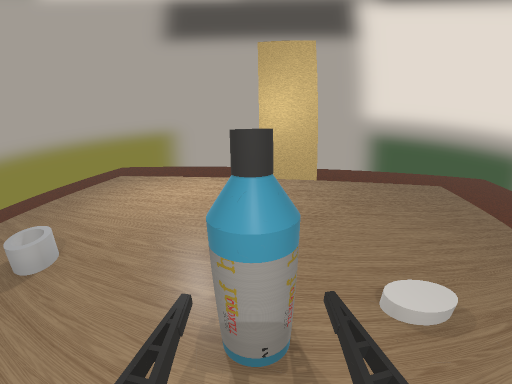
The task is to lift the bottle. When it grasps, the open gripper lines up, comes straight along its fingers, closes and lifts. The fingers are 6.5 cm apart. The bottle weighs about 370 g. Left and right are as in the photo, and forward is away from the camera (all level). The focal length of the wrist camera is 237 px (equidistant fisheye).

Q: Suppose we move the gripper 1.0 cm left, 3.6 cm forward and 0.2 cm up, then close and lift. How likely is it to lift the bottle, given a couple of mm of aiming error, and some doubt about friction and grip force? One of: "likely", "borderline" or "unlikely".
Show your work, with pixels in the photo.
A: Open fingertips: (189, 258) and (294, 257)
Their height above the table: 11.8 cm
Way in: clear.
The fingers overlap it by 0.2 cm from their tips.
They only catch its edge, so the first finger pushes it aside.
Answer: unlikely

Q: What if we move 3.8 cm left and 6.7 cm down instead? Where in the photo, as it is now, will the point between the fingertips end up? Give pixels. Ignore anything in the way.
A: (202, 368)

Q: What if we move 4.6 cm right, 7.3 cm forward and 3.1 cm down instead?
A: (314, 266)

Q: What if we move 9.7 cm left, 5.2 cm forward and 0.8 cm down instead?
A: (129, 253)

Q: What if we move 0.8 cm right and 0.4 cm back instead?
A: (276, 304)

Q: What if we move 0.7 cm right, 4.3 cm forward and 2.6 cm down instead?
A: (267, 287)

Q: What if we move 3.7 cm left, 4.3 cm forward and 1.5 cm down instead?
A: (203, 273)

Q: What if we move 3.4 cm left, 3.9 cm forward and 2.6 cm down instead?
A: (208, 289)

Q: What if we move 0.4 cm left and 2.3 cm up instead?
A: (247, 261)
